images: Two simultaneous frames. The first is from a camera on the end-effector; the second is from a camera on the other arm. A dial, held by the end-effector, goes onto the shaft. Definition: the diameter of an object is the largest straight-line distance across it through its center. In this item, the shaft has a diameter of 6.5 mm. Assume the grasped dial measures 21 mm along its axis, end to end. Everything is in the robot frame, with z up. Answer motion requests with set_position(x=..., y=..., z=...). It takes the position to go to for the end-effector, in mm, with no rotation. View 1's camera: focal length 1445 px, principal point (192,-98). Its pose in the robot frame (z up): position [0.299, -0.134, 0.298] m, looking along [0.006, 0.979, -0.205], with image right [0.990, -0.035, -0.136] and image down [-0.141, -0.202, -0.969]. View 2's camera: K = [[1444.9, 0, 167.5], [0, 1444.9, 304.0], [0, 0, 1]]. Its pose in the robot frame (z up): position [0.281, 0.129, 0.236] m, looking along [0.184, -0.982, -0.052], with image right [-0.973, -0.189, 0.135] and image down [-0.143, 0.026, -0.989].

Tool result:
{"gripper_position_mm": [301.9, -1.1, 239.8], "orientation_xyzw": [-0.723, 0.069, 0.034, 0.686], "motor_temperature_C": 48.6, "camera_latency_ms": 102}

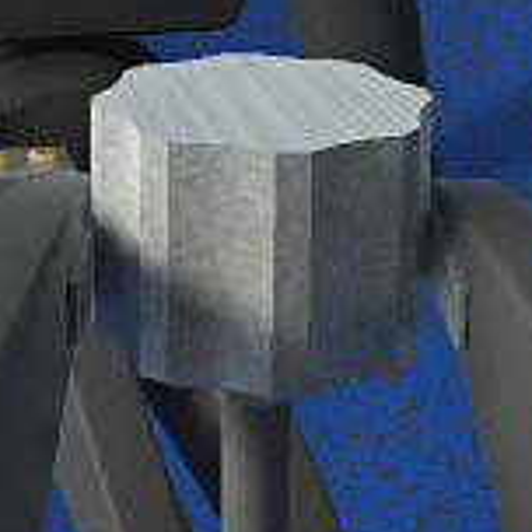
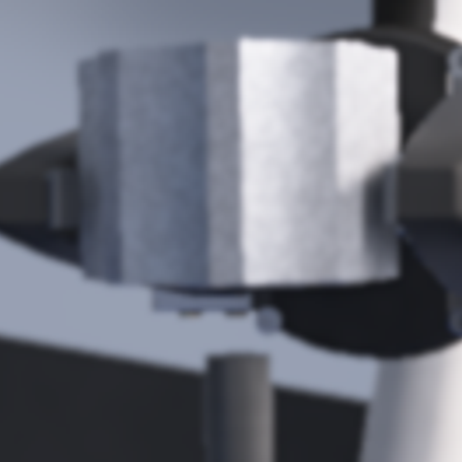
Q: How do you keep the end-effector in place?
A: set_position(x=301.9, y=-1.1, z=239.8)
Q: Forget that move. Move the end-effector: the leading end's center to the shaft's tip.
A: set_position(x=300.8, y=-0.2, z=232.3)
